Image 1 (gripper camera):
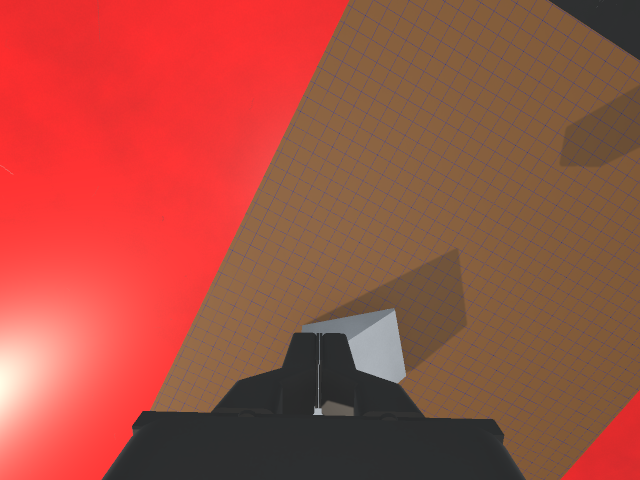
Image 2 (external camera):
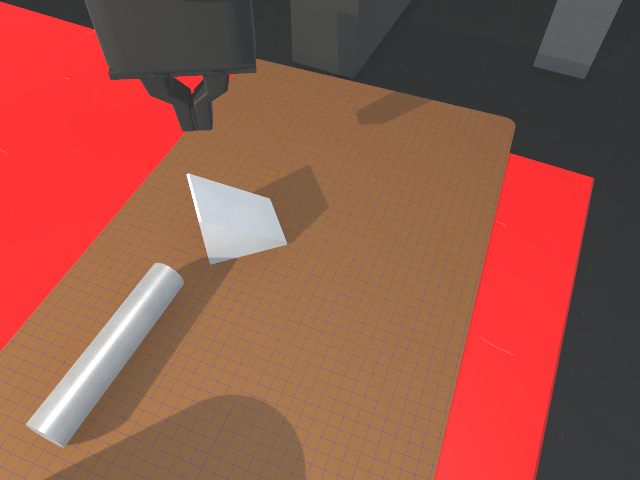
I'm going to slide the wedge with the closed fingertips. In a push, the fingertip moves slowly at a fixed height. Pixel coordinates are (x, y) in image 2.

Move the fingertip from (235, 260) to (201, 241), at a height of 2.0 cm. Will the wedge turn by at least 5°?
Yes.
